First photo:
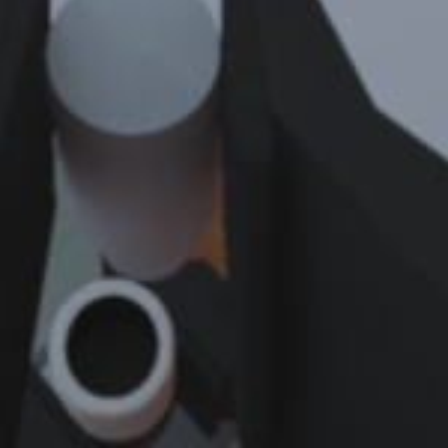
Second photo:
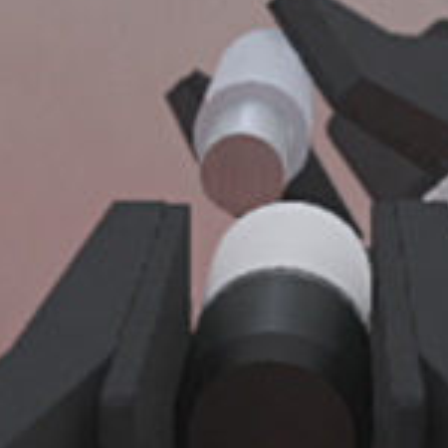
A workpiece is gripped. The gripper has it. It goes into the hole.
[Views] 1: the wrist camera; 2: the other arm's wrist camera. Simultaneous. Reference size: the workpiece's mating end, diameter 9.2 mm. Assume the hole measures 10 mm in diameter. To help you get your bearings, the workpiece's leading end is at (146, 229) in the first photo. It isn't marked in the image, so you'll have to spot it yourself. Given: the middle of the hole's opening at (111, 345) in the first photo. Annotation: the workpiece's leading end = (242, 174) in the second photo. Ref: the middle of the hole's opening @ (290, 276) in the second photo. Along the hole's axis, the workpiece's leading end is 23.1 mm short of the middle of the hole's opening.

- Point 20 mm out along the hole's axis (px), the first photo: (101, 292)
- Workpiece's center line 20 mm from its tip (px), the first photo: (140, 149)
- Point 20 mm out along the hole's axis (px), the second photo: (301, 190)
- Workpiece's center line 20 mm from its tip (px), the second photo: (257, 115)
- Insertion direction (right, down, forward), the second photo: [-0.03, 0.14, -0.99]
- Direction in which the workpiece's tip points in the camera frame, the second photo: [-0.02, 0.14, -0.99]
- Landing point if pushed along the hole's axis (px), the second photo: (216, 270)
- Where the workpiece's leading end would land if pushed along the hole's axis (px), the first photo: (152, 297)
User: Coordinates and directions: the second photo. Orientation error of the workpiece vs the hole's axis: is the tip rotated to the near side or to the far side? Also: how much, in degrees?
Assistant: 0 degrees
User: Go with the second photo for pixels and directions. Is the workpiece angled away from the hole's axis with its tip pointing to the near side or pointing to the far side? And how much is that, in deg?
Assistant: 0 degrees
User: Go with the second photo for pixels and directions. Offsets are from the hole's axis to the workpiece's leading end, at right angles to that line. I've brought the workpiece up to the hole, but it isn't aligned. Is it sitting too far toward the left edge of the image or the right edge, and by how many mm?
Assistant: The left edge, 6.2 mm
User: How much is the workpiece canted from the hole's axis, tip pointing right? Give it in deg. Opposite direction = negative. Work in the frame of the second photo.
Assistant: 0
